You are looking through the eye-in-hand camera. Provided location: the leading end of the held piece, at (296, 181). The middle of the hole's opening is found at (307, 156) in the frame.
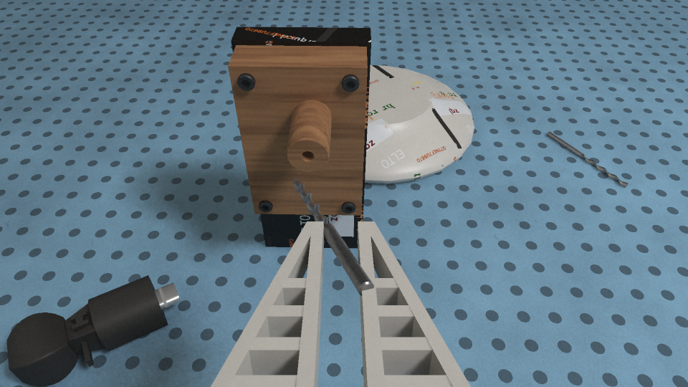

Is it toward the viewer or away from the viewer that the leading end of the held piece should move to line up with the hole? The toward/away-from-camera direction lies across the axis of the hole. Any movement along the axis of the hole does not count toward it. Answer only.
Away

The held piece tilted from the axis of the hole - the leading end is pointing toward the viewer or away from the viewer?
Away

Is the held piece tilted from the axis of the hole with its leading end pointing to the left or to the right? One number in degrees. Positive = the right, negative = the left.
-16

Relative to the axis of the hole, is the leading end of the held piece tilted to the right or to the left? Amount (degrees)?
Left, 16°
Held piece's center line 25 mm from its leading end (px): (319, 216)
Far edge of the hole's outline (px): (307, 161)
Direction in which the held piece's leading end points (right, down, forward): [-0.30, -0.36, 0.88]
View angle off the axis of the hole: 40°
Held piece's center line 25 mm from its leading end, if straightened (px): (288, 247)
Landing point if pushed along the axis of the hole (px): (301, 146)
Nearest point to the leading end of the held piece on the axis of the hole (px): (303, 191)
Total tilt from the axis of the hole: 28°
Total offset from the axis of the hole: 4 mm
